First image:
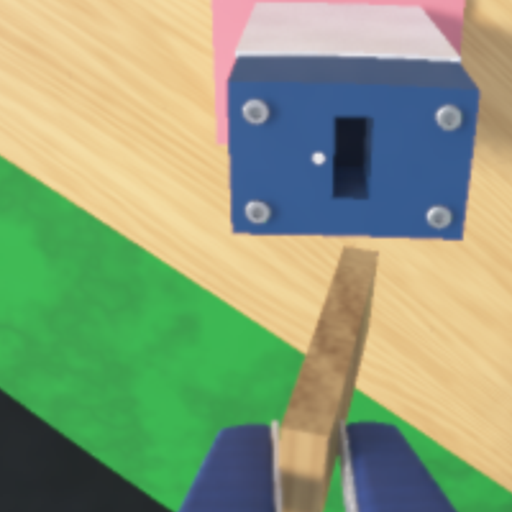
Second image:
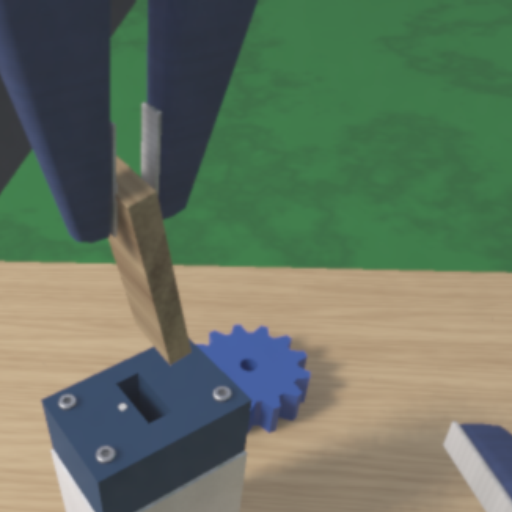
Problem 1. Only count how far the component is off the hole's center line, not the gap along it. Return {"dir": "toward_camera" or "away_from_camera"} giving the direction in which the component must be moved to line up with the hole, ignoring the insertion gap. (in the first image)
{"dir": "toward_camera"}
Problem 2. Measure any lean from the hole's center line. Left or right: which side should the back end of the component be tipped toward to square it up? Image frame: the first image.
Right
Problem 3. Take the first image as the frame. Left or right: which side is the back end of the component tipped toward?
Left
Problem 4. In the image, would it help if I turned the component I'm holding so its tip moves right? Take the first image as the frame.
No
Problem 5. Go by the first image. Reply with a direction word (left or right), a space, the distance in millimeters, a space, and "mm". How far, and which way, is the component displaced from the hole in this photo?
left 1.6 mm
